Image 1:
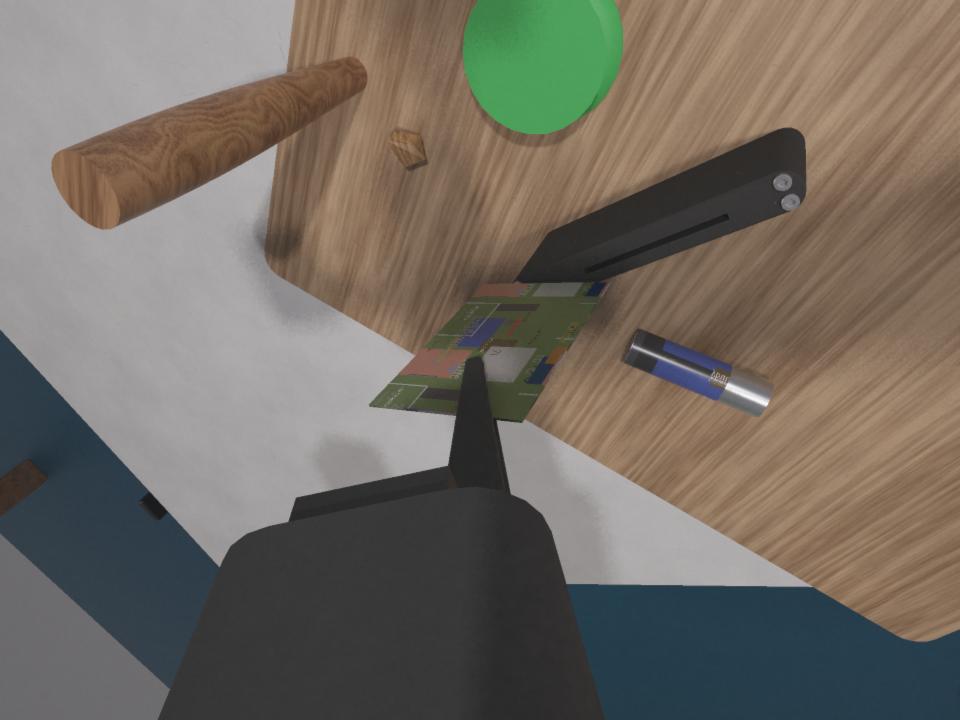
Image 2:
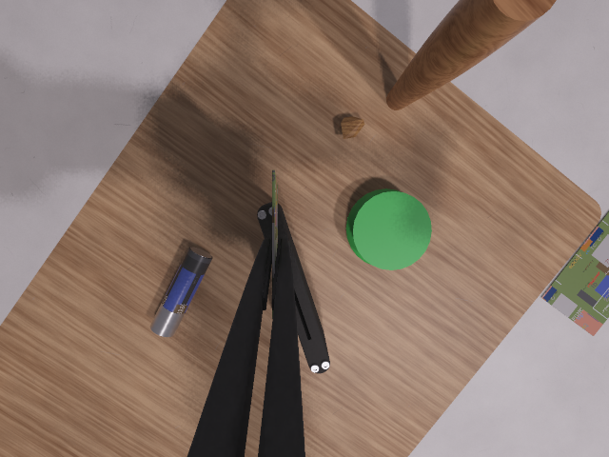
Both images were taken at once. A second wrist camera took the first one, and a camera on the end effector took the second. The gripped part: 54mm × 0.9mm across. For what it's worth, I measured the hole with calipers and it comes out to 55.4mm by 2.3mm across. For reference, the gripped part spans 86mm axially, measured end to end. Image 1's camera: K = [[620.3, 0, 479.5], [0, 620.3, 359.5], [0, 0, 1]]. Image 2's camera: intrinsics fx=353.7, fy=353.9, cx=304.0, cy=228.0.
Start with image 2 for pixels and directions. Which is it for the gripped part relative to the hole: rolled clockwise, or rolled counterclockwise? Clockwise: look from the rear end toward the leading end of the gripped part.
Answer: Clockwise

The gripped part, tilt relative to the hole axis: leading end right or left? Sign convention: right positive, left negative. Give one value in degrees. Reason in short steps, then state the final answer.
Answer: Leading end at [277, 232]
50 mm back along its center line: [275, 238]
If it were straight, that would be at [271, 244]
The difference has a component of 3.6 px right
At about 2.17 px/mm, that's 3.6 / 2.17 = 1.7 mm
Its rear end leans asin(1.7 / 50) = 2° that way, so its leading end points left
Answer: -2

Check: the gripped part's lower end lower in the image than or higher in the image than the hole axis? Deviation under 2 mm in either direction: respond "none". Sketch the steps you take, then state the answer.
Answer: Leading end at [277, 232], hole at [296, 299]
Gap along the axis ≈ 3.3 mm
Pushed straight in, it lands at [277, 231]
Its miss has a component of 67.9 px up in the image
Scale that way ≈ 1.59 px/mm
Offset = 67.9 / 1.59 = 42.7 mm
Answer: Higher

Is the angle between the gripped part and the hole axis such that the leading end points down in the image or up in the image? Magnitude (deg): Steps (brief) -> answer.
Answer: Leading end at [277, 232]
50 mm back along its center line: [275, 238]
If it were straight, that would be at [271, 244]
The difference has a component of 6.0 px up in the image
At about 2.15 px/mm, that's 6.0 / 2.15 = 2.8 mm
Its rear end leans asin(2.8 / 50) = 3° that way, so its leading end points down in the image
Answer: Down, 3°
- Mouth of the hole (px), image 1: [651, 246]
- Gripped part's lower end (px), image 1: [544, 283]
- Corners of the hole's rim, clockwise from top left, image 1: [583, 269], [726, 213], [729, 219], [586, 274]
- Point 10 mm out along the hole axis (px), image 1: [646, 258]
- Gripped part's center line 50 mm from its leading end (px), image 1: [490, 349]
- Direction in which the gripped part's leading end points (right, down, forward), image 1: [0.44, -0.54, 0.72]
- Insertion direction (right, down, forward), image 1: [0.38, -0.57, 0.73]
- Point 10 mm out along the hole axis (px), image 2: [296, 304]
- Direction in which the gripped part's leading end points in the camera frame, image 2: [-0.06, -0.04, 1.00]
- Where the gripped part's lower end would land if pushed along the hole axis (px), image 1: [546, 279]

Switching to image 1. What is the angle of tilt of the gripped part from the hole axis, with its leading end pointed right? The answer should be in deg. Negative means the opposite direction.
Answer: 4

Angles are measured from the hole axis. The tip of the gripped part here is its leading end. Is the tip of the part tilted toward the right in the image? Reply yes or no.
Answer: yes
